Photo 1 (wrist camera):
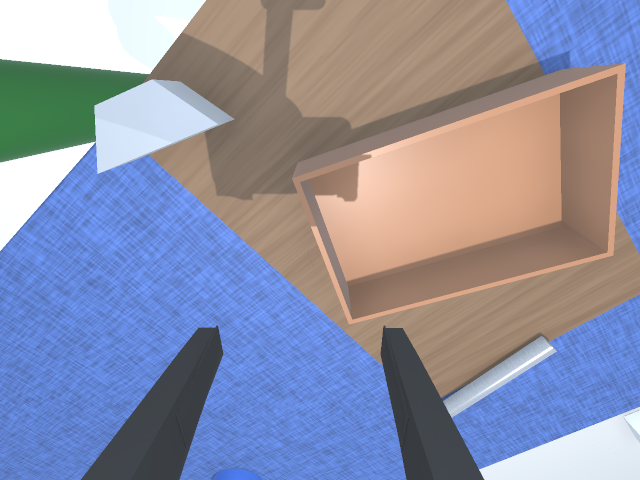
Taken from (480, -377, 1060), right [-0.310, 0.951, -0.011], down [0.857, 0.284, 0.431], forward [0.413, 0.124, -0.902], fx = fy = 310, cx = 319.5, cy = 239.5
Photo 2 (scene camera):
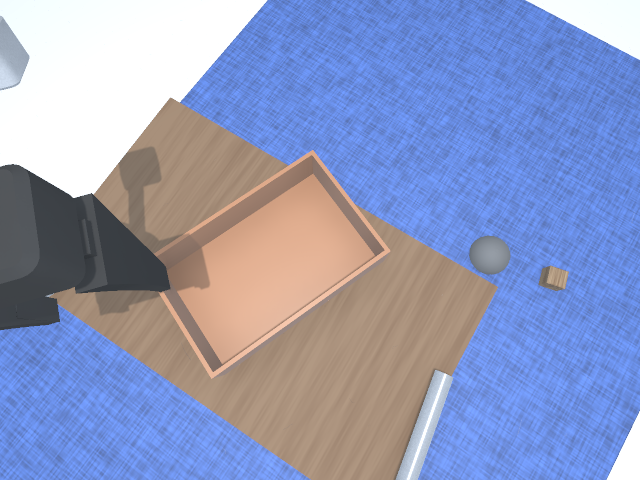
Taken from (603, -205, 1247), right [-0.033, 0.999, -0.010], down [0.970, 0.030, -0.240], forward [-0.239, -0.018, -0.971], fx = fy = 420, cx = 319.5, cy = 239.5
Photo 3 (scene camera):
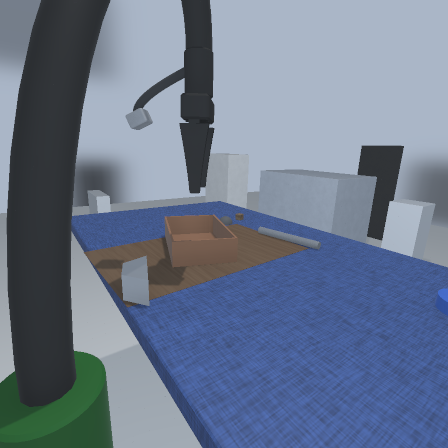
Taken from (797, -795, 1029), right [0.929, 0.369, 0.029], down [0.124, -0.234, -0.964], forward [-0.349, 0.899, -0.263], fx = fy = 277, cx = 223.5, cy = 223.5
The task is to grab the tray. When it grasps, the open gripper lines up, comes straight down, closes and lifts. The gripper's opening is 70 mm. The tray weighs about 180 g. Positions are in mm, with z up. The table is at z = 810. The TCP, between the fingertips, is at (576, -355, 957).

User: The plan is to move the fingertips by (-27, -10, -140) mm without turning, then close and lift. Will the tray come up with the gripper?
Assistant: Yes
